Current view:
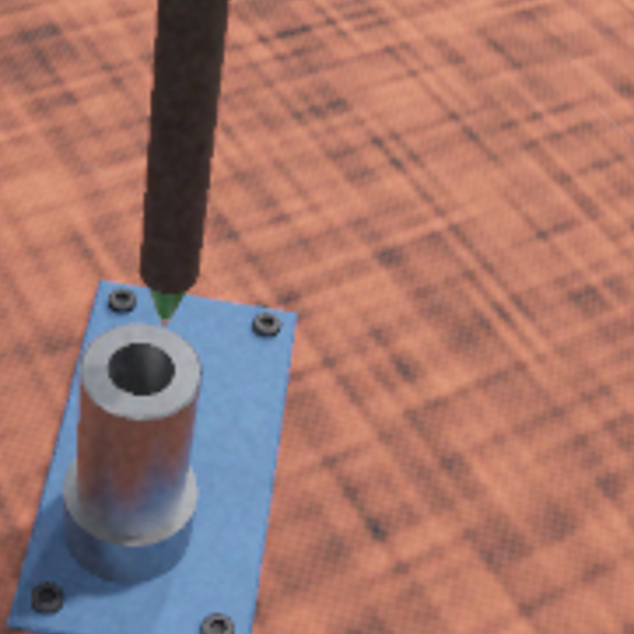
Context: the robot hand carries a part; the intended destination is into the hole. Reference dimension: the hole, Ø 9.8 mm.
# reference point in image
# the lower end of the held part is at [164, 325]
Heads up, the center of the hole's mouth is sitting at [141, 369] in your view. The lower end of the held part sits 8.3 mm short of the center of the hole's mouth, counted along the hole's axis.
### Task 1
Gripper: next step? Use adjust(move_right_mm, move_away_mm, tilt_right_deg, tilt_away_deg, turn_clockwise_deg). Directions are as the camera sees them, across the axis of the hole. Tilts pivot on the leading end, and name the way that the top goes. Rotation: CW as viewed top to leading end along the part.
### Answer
adjust(-2.6, -1.4, 0, 0, 0)
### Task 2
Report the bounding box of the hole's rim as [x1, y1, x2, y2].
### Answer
[107, 343, 175, 395]
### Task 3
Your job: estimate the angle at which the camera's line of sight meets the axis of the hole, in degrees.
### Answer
39
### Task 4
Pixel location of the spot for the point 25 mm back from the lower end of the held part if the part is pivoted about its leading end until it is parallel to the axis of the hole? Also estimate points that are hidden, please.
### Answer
[177, 196]
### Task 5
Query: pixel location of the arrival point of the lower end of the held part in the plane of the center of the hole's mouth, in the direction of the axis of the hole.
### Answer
[160, 363]
